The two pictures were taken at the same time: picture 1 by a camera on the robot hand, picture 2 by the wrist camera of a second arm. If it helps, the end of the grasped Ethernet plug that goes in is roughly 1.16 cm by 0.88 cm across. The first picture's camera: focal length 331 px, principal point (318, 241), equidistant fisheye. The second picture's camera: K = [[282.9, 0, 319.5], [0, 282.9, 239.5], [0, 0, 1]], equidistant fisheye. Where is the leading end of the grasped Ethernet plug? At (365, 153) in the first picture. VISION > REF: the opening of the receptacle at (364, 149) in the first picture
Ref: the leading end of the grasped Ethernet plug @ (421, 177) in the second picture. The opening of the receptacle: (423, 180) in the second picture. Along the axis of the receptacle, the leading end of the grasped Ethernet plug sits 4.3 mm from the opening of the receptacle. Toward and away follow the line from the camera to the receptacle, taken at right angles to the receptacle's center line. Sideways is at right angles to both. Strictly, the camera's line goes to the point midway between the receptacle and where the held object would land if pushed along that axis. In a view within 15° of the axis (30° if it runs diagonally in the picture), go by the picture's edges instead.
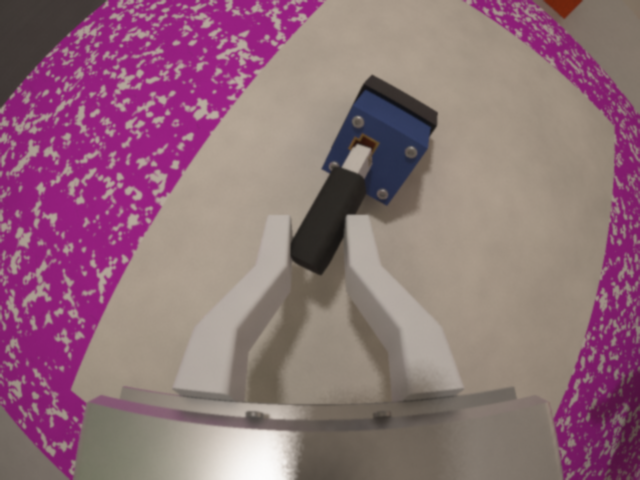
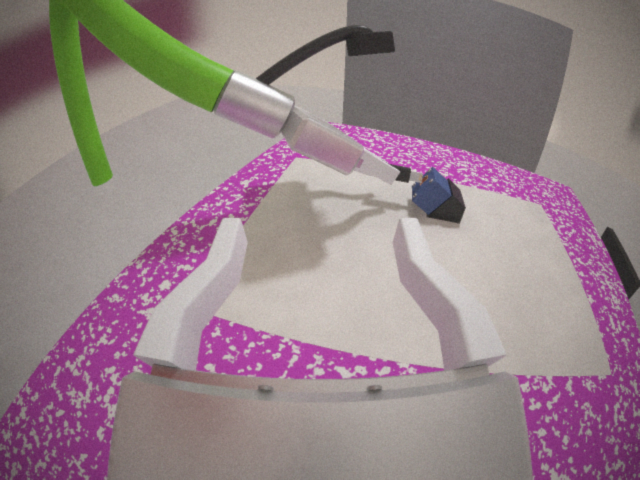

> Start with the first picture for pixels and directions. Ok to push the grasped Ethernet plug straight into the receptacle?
No. Tilt the grasped Ethernet plug's rear end 32 deg to the near side, pivoting on its tip. Roll it 21 deg clockwise, as seen from its rear end. Move the grasped Ethernet plug 1 mm left and 1 mm to the far side. Then push it straight in.
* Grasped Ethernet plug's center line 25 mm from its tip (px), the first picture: (340, 199)
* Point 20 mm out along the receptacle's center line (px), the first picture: (353, 169)
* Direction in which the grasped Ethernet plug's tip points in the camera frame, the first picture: [0.47, -0.86, 0.22]
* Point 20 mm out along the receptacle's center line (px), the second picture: (411, 169)
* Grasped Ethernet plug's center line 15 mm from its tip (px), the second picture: (409, 175)
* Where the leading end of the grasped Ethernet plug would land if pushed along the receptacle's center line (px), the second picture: (424, 180)
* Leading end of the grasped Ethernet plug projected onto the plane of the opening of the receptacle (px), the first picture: (367, 149)
